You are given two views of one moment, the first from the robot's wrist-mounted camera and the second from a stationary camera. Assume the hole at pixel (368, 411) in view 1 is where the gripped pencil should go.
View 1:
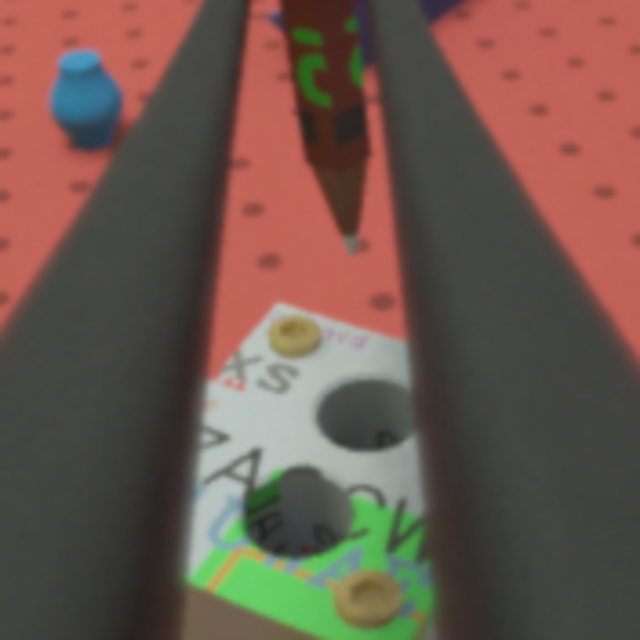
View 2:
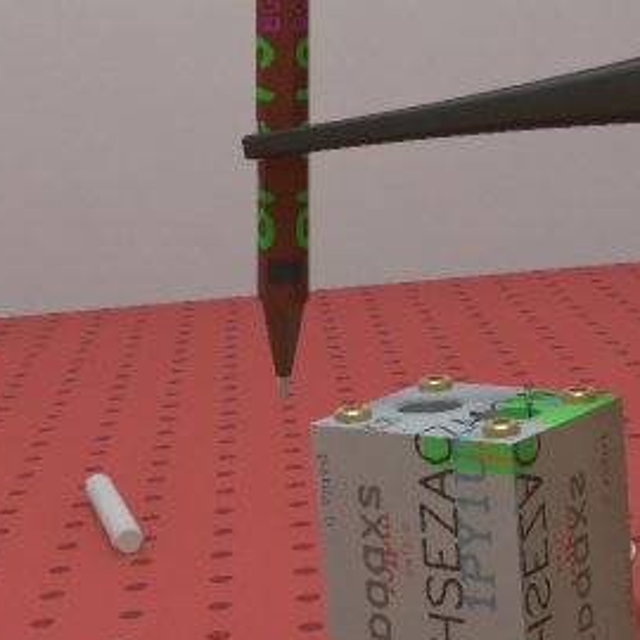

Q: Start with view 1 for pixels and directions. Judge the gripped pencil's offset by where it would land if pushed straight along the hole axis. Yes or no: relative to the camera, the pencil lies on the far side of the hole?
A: Yes

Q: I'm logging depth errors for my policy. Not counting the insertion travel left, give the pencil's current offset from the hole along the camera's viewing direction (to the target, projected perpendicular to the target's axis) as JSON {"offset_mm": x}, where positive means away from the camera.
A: {"offset_mm": 26.5}

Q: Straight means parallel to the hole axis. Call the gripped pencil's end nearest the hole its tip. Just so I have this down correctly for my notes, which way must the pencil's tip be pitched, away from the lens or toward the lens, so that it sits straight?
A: Toward

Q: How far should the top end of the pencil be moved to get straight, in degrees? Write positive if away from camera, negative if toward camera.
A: +5.7°

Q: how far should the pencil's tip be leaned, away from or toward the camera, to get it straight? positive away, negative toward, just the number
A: -5.7°

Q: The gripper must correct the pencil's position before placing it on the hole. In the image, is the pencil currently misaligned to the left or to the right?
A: To the left

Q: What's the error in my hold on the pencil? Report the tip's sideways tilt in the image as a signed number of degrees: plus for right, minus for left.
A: 3.8°

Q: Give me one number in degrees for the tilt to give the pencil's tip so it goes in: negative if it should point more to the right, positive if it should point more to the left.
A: +3.8°
